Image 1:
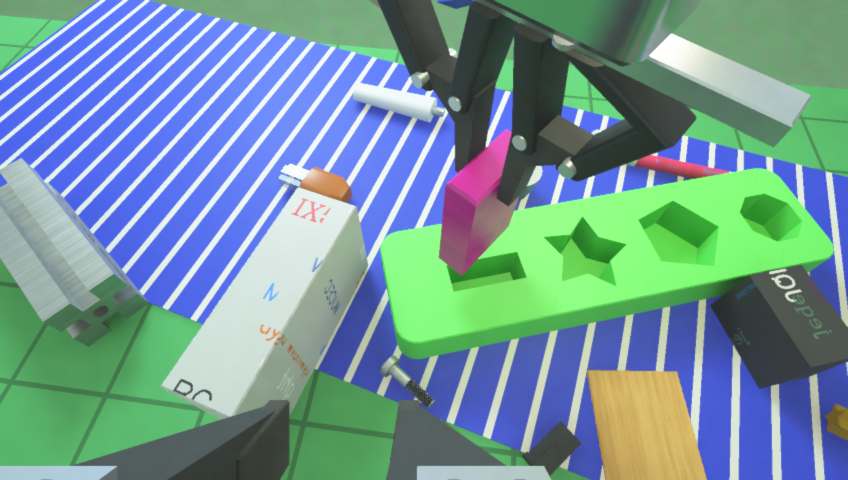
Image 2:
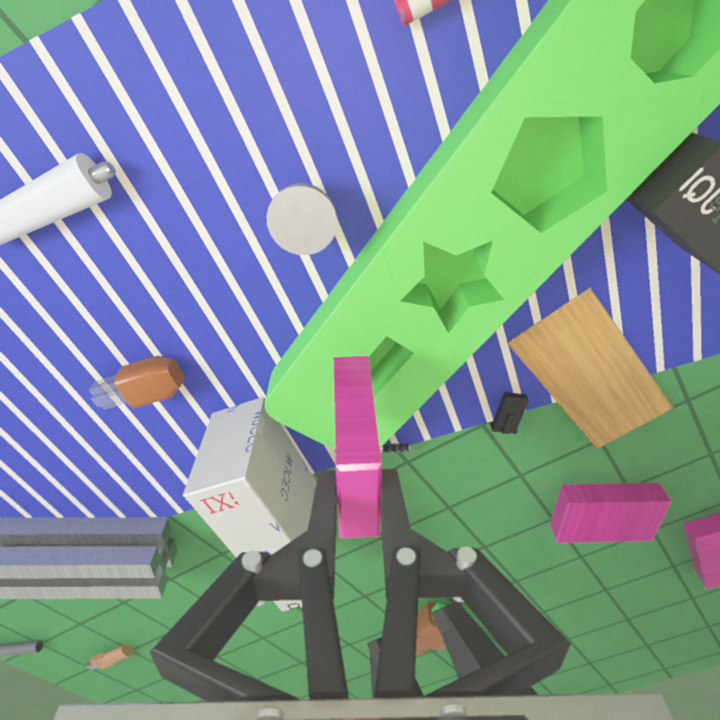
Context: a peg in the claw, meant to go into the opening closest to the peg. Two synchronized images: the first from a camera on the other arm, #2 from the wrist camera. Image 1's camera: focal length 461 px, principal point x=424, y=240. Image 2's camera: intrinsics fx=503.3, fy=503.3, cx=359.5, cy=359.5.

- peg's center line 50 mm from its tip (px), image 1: x=490, y=172
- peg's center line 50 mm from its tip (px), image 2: x=358, y=493
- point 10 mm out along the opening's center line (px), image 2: x=376, y=388

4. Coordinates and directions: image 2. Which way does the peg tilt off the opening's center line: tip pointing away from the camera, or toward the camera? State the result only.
toward
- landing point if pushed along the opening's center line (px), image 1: x=471, y=257

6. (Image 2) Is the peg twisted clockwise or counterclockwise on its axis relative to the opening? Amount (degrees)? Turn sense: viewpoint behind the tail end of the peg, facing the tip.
counterclockwise, 36°
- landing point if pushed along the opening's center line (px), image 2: x=351, y=371

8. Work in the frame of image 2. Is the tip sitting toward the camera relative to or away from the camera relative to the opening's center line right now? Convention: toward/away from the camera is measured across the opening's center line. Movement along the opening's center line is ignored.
toward

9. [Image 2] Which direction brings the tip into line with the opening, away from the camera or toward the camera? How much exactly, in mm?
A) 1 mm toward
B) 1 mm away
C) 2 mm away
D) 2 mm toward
C
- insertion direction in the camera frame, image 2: [-0.01, -0.56, 0.83]
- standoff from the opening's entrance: 12 mm
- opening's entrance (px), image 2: x=375, y=373
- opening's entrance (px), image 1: x=486, y=271
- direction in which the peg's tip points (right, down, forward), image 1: [-0.02, 0.49, 0.87]
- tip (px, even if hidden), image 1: x=474, y=243
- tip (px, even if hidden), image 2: x=351, y=389

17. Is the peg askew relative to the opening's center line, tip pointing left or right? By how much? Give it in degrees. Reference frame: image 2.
left, 2°

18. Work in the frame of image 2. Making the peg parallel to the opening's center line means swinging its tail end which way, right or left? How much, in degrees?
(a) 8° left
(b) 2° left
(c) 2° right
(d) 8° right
b

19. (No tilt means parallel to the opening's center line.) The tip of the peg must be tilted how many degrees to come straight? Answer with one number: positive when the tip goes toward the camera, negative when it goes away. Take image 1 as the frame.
+3°
